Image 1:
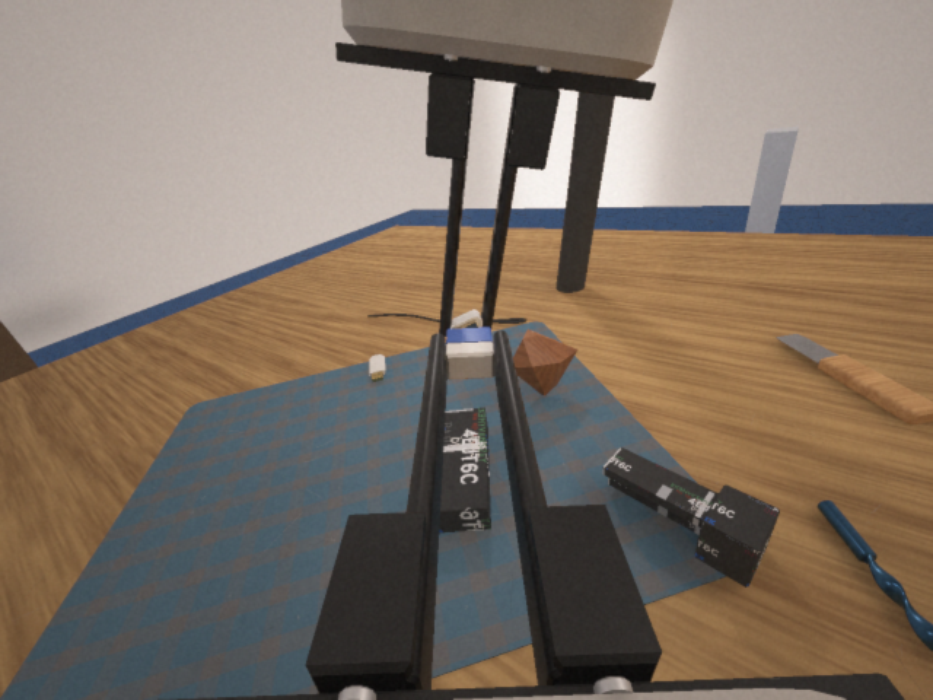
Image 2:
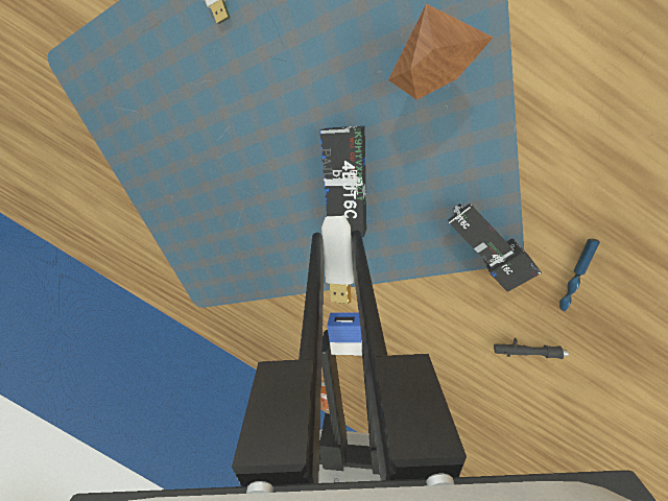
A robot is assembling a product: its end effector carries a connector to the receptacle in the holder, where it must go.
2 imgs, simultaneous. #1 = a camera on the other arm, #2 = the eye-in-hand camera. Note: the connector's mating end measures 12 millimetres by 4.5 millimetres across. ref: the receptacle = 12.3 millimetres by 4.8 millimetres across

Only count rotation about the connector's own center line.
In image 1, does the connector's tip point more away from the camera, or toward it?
toward

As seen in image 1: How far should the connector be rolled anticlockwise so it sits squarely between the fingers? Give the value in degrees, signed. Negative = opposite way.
-31
